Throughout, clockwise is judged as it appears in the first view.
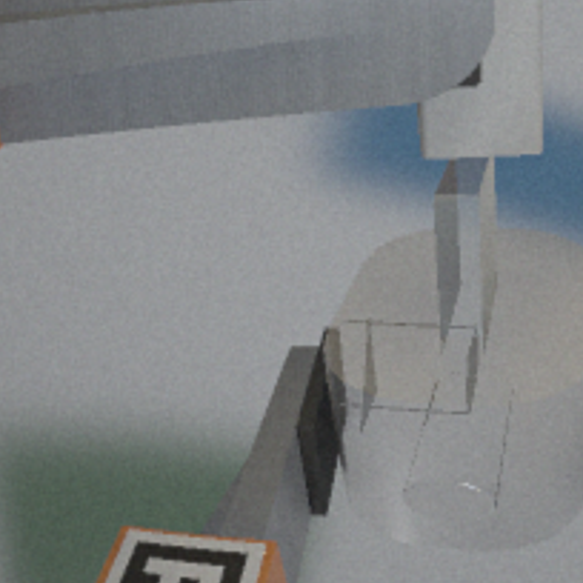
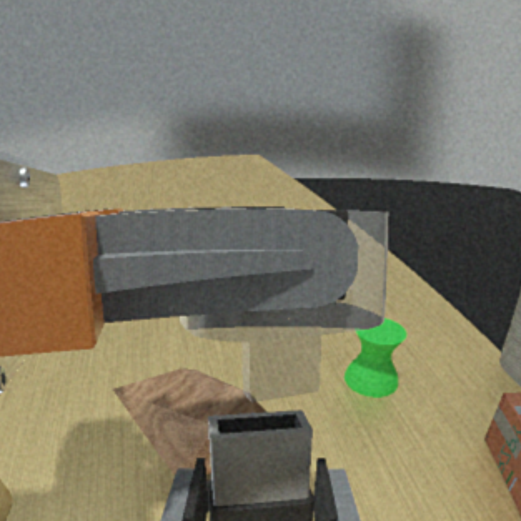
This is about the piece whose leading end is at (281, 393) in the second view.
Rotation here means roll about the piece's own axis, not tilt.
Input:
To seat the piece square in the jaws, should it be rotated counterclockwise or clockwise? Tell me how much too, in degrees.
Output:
Counterclockwise, 8°

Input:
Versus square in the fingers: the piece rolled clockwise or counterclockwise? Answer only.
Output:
Clockwise
